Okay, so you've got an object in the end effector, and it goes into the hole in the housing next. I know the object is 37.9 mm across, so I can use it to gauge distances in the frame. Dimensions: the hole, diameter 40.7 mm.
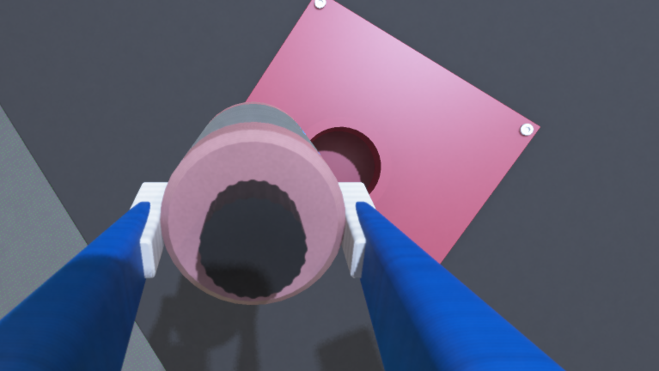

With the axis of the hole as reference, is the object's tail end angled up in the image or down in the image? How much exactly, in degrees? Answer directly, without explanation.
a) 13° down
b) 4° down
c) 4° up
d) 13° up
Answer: a
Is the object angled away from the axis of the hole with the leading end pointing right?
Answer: no
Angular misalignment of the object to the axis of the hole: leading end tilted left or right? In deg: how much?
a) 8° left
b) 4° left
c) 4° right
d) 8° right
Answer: a
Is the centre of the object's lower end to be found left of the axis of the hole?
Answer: yes
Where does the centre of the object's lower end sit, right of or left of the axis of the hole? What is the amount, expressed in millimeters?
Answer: left, 32.5 mm
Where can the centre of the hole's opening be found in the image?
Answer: (339, 166)
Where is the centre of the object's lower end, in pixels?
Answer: (252, 157)
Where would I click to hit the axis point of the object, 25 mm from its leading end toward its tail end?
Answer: (252, 174)
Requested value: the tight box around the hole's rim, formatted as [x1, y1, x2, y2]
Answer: [300, 126, 380, 206]
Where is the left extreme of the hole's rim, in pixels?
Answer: (299, 166)
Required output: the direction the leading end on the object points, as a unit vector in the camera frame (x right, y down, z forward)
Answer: [0.00, -0.25, 0.97]
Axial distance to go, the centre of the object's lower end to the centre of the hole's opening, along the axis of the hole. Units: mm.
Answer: Unclear when looking along the axis: probably 67 to 91 mm. A look from the side would help.
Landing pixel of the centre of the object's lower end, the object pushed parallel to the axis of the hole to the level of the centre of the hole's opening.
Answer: (276, 160)
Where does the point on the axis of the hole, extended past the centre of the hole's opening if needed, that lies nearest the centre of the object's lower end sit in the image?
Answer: (349, 166)
